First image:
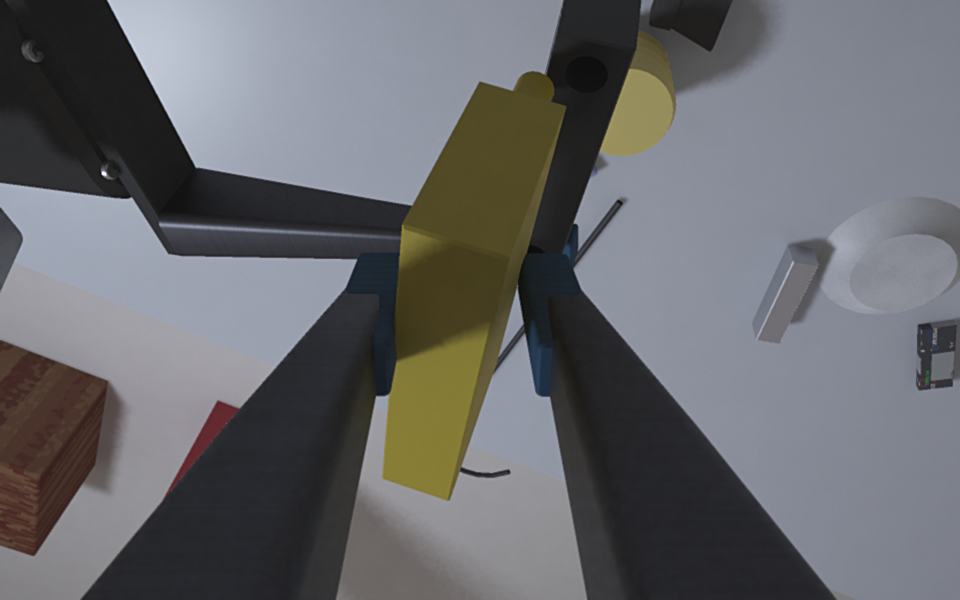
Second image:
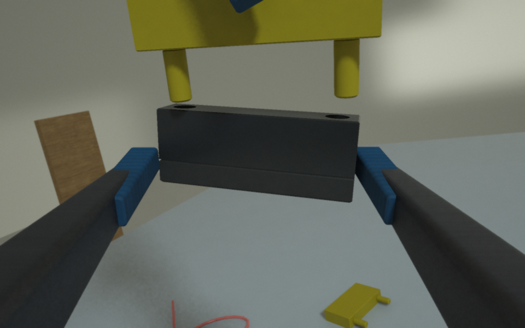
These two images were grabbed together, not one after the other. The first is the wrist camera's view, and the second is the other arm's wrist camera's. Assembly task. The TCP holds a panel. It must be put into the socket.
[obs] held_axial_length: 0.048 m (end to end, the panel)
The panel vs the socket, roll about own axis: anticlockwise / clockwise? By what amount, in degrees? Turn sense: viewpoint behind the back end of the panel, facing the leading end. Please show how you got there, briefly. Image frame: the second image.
Across its leading end, its midline runs from (171, 100) to (358, 96)
Matched to the socket, that would run from (172, 100) to (358, 96)
So it's rolled about 1° anticlockwise
Answer: 1° anticlockwise
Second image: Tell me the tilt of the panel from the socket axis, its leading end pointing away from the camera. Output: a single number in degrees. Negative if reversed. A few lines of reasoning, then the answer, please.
If it were straight, the panel would be seen about 83° from end-on
It's seen about 79° from end-on
Its back end leans 83 - 79 = 4° nearer to the camera, so its leading end points further from the camera
Answer: 4
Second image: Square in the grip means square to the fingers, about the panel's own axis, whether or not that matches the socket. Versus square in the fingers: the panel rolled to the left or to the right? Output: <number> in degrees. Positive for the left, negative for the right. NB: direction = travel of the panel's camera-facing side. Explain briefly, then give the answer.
Across its leading end, its midline runs from (171, 100) to (358, 96)
Square in the fingers, that would run from (167, 103) to (357, 93)
So it's rolled about 7° to the left
Answer: 7
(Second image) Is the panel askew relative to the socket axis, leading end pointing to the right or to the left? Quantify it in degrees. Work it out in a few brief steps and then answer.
Leading end at (259, 98)
20 mm back along its center line: (254, 23)
If it were straight, that would be at (261, 23)
The difference has a component of 7.5 px to the left
At about 3.75 px/mm, that's 7.5 / 3.75 = 2.0 mm
Its back end leans asin(2.0 / 20) = 6° that way, so its leading end points to the right
Answer: 6° right
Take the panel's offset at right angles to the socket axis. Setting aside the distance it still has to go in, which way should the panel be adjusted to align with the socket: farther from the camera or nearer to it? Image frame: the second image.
Farther
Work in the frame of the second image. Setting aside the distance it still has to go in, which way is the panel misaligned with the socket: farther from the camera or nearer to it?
Nearer
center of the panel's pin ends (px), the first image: (511, 195)
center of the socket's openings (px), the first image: (554, 177)
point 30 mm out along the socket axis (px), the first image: (532, 299)
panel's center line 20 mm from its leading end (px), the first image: (482, 265)
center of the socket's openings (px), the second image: (257, 111)
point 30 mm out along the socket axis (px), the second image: (260, 6)
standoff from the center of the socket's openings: 4.9 mm
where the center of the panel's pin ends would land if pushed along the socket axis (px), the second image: (259, 115)
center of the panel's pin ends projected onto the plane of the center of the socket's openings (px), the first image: (515, 177)
